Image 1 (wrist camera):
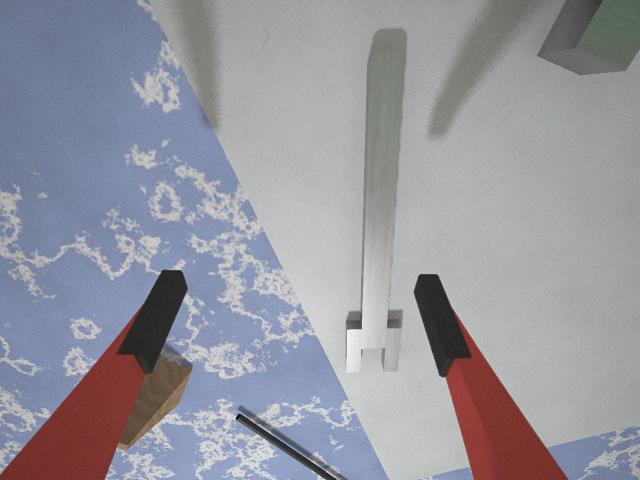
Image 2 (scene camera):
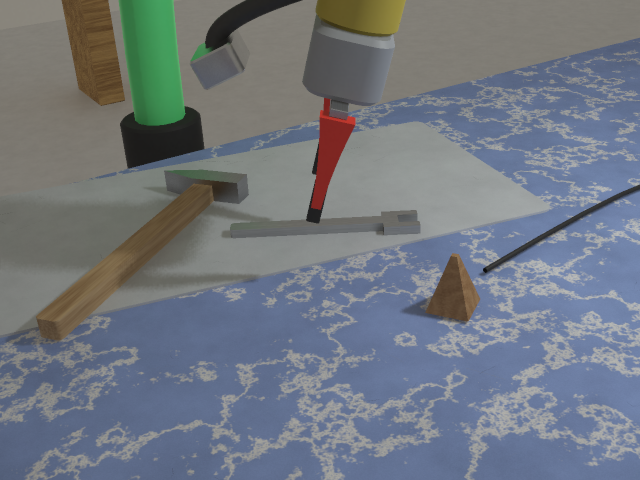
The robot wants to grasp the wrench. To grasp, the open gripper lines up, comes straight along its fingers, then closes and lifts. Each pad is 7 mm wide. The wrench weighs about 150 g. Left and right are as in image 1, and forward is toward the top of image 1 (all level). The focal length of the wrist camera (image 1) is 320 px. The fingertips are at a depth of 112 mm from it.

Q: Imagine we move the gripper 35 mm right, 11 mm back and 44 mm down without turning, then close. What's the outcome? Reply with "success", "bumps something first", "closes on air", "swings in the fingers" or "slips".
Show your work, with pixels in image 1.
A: Open fingertips: [296, 252] and [459, 255]
Their height above the table: 5 mm
Way in: clear.
The fingers overlap it by 4 mm from their tips.
Width at the pads: 12 mm
Once gripped, the pads press on it head-on.
Weight: about 150 g
Center of mass: [376, 255]
The pads can hold that.
Answer: success

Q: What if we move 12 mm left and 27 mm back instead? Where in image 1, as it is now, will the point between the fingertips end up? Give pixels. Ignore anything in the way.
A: [271, 343]

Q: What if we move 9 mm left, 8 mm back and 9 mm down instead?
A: [278, 287]

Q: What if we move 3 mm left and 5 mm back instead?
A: [293, 293]
